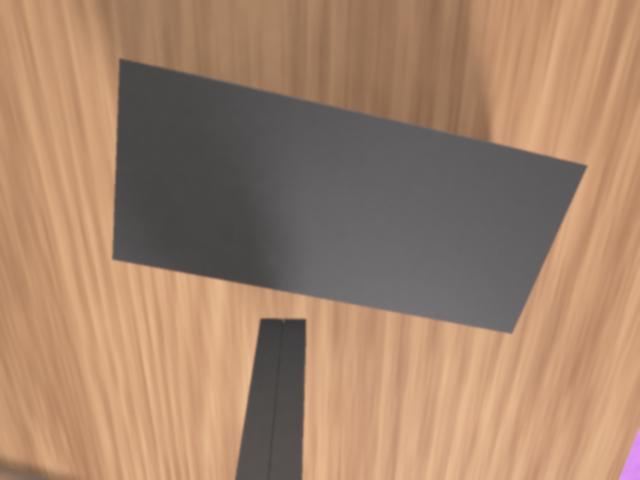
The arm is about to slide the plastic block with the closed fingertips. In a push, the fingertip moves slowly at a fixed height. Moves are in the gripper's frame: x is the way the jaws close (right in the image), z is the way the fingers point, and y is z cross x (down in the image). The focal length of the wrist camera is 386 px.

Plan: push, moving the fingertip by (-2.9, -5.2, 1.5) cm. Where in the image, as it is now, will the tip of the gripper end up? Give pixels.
(190, 182)

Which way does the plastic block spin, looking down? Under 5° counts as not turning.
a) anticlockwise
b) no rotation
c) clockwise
c

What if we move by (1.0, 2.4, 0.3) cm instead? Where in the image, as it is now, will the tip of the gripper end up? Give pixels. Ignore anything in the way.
(311, 363)
